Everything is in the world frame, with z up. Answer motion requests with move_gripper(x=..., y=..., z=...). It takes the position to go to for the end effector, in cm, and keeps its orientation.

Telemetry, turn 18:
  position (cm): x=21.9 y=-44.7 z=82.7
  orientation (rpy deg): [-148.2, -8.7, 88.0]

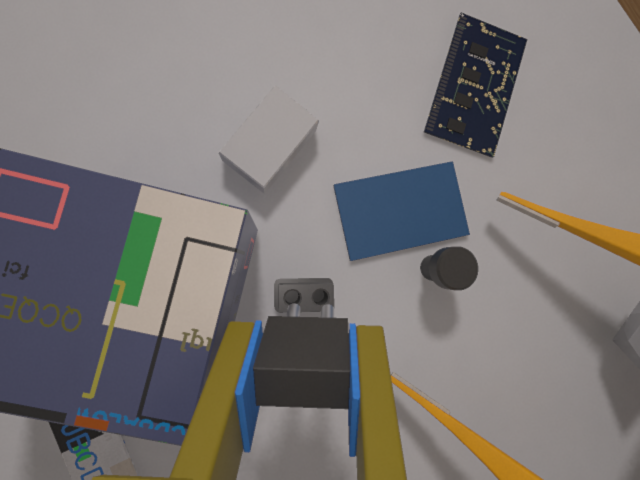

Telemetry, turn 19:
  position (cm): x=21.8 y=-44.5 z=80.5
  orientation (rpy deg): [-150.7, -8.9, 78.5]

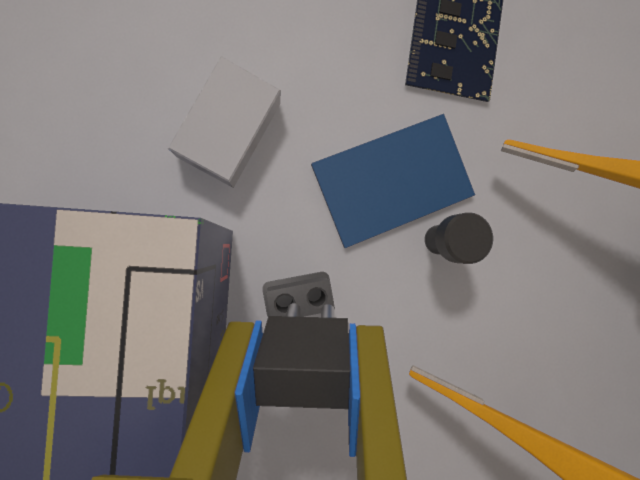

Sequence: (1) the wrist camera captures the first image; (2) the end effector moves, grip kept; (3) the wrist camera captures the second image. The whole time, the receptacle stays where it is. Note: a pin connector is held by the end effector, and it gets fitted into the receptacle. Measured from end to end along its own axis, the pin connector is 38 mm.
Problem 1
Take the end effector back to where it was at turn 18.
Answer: move_gripper(x=21.9, y=-44.7, z=82.7)
